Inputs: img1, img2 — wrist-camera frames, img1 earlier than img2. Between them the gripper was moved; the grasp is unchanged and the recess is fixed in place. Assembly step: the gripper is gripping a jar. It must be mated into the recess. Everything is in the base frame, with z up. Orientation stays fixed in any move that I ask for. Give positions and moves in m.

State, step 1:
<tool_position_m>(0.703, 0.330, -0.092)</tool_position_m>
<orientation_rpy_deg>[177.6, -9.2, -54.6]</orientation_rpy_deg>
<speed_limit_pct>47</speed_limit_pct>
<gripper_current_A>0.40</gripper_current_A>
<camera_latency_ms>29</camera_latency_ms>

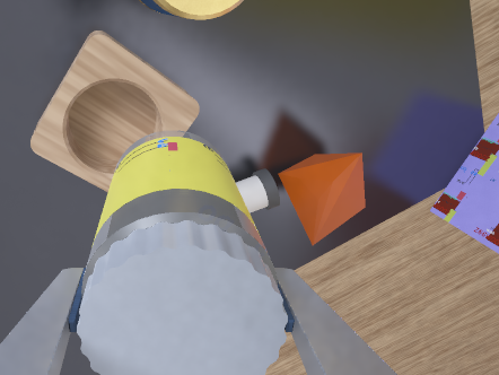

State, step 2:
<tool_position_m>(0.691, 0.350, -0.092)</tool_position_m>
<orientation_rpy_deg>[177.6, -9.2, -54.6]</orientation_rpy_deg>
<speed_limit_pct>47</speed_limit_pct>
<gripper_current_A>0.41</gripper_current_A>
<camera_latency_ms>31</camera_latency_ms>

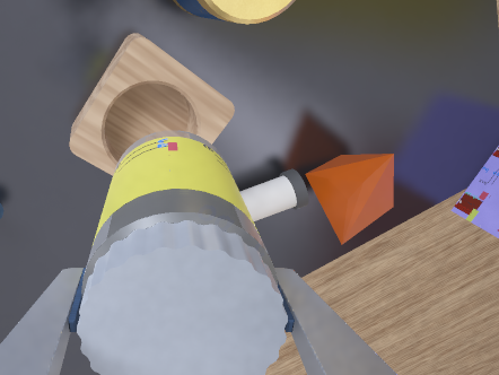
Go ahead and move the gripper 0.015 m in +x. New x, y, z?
(0.706, 0.350, -0.092)
